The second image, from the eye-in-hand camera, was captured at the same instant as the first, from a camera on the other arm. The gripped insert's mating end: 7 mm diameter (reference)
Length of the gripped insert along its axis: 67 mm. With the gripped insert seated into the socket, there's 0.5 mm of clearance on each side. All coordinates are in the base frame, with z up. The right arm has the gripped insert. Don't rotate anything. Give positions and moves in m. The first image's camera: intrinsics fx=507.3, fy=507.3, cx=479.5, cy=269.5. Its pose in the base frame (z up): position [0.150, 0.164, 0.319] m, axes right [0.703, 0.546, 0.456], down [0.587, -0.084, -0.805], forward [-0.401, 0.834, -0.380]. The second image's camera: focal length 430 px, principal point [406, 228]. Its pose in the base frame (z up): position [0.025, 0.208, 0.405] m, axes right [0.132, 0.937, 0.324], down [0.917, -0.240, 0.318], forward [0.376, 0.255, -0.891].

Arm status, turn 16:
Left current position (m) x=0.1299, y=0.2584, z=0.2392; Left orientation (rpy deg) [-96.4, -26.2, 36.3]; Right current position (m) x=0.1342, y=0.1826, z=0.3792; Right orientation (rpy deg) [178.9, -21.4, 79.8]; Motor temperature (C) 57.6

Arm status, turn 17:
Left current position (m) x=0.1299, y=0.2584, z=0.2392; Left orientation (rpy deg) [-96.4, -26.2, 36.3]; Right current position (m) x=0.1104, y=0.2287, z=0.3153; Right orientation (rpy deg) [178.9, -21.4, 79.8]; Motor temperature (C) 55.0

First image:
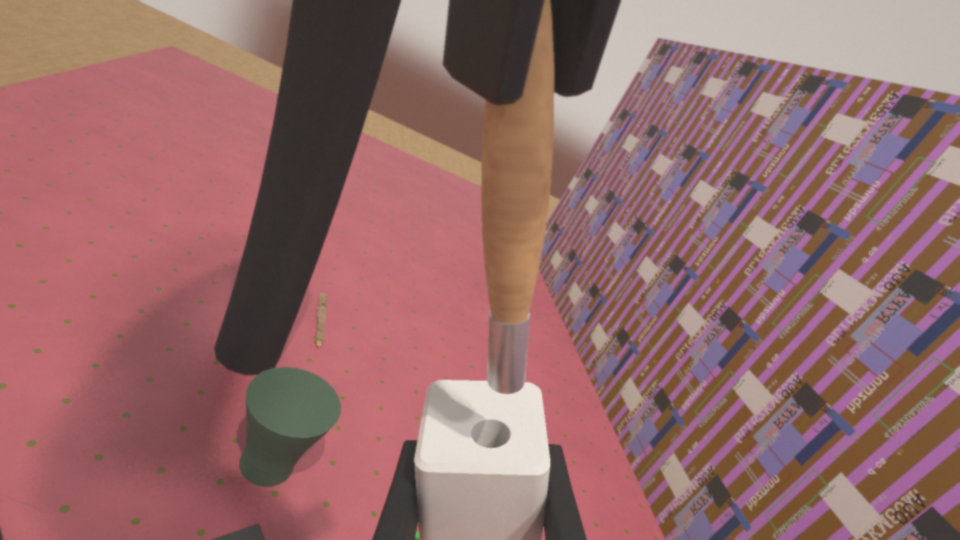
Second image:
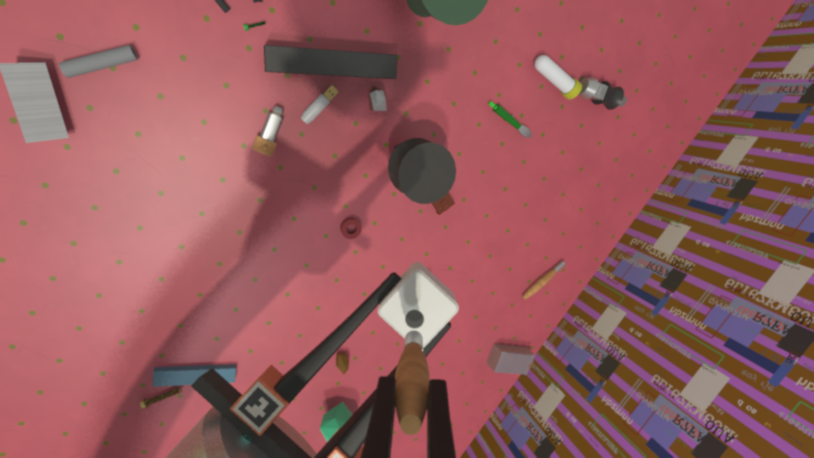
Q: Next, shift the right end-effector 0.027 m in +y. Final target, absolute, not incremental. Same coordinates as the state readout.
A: x=0.1104, y=0.2557, z=0.3153
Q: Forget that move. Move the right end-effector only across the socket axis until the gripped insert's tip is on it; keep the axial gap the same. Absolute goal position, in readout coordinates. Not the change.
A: x=0.1069, y=0.2297, z=0.3143
